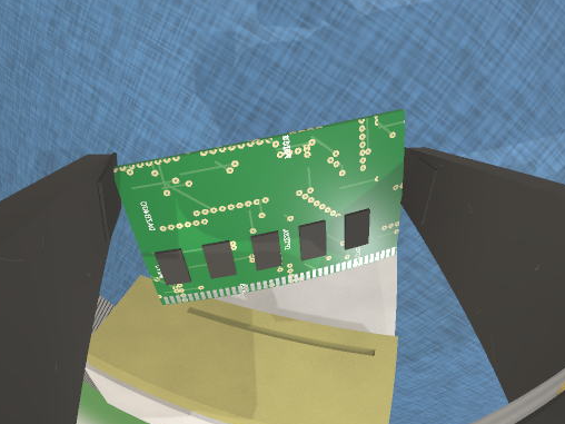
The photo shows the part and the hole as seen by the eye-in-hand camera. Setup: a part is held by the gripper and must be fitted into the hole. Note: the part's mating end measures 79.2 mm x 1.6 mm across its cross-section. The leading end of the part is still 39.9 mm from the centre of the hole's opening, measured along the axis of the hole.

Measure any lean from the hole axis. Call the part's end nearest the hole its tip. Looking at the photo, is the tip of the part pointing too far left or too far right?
It's pointing too far right.
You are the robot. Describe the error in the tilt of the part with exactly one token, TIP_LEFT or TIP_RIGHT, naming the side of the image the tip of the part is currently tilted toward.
TIP_RIGHT
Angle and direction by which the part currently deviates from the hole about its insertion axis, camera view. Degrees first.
26° counterclockwise
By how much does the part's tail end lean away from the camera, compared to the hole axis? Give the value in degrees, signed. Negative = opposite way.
+2
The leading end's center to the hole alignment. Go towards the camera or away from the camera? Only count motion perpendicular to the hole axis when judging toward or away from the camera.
away
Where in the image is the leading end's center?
(282, 283)
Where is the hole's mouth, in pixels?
(278, 334)
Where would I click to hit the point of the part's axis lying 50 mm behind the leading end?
(264, 144)
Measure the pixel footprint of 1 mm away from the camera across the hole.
2.0
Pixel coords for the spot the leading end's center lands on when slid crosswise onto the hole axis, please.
(287, 270)
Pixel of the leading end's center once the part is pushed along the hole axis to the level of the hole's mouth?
(273, 346)
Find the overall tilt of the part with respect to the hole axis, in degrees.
9°
